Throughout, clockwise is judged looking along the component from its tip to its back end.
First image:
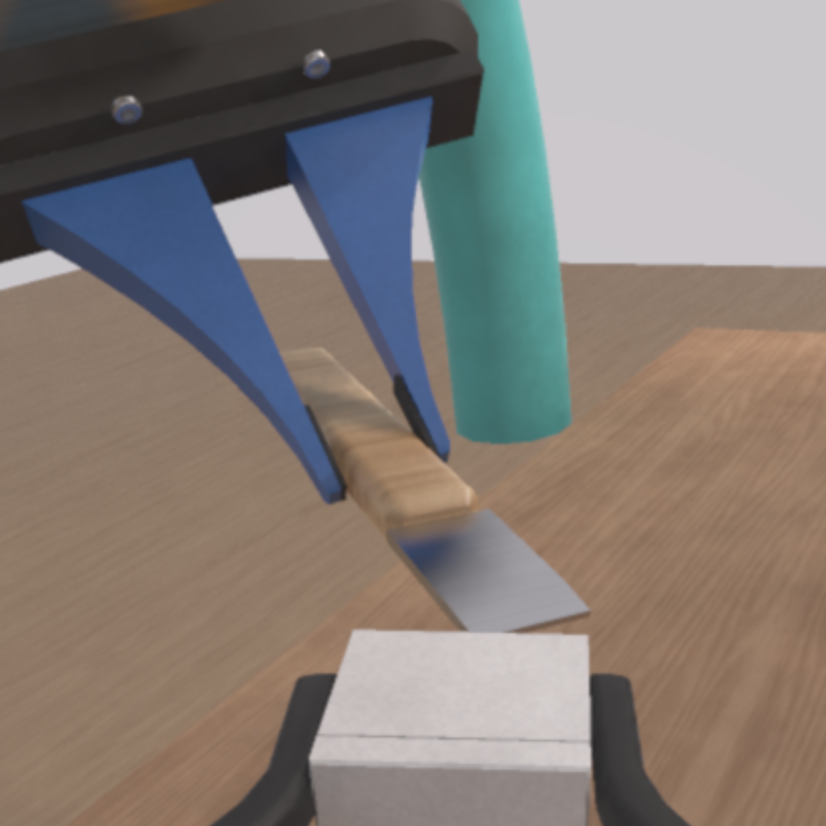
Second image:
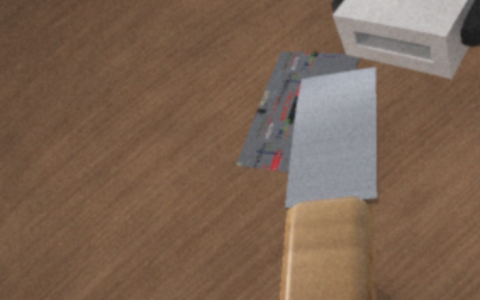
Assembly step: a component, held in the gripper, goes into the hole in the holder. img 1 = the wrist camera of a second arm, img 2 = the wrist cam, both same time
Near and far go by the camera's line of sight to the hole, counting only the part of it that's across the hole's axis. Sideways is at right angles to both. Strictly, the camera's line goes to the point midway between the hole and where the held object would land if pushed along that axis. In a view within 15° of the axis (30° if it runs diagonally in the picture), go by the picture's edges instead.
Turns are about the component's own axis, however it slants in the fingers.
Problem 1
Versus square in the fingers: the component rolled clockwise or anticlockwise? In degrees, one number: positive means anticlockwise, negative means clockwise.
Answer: -10
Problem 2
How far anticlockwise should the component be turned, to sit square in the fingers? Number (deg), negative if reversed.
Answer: 10
